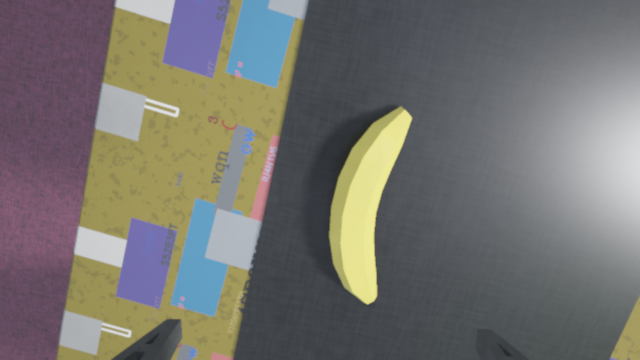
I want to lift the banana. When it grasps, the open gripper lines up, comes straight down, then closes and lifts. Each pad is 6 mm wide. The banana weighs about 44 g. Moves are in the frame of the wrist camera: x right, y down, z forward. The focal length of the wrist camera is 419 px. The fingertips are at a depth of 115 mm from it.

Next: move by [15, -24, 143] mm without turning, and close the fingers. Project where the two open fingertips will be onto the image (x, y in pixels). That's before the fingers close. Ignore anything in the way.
[282, 207] and [413, 211]

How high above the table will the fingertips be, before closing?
9 mm

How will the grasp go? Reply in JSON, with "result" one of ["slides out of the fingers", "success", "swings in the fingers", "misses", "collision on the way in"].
{"result": "success"}

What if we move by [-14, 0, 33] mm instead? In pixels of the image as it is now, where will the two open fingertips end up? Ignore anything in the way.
[173, 295] and [400, 302]

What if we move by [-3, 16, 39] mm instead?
[209, 333] and [428, 340]

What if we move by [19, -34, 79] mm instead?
[279, 194] and [454, 199]
